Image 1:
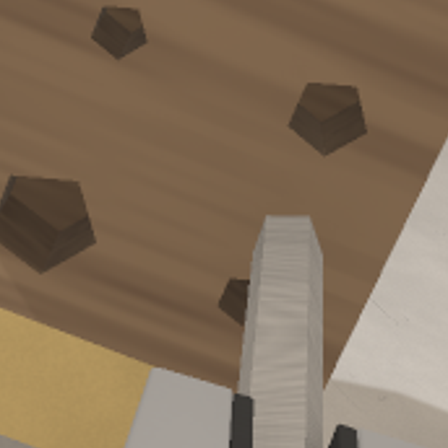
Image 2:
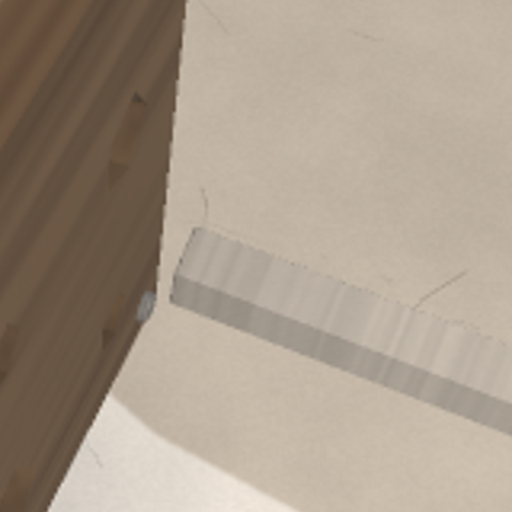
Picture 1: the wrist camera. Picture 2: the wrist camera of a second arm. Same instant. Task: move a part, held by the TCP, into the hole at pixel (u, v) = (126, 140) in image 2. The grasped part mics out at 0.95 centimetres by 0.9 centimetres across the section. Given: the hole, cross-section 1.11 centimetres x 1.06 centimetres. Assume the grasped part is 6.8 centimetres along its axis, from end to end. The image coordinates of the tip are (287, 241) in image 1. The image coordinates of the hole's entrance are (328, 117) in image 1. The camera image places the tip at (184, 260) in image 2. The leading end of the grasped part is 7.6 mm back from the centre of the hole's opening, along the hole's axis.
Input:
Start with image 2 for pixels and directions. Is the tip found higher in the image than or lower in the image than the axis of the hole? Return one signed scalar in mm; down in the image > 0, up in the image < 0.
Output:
+10
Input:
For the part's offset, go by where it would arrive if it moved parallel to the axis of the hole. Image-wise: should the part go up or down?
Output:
Up
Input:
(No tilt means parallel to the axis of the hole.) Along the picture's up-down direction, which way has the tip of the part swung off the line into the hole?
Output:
Upward
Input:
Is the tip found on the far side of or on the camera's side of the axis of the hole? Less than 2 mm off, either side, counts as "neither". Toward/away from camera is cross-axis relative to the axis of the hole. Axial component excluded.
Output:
far side
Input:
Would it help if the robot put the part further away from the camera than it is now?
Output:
No
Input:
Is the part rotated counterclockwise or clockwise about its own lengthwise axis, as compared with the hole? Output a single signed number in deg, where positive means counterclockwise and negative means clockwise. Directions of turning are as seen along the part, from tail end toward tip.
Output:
+5
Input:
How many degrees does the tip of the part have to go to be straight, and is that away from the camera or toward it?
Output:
3°, away from the camera
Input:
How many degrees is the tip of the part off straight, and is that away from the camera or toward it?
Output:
3°, toward the camera
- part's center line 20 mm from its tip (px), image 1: (284, 310)
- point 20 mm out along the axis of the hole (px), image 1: (334, 161)
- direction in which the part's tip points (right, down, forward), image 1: [0.03, -0.35, 0.93]
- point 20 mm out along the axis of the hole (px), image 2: (308, 199)
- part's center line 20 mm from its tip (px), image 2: (353, 325)
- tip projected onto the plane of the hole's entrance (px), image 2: (121, 239)
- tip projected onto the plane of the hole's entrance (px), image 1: (287, 222)
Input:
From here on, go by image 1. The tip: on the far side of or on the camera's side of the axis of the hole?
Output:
far side
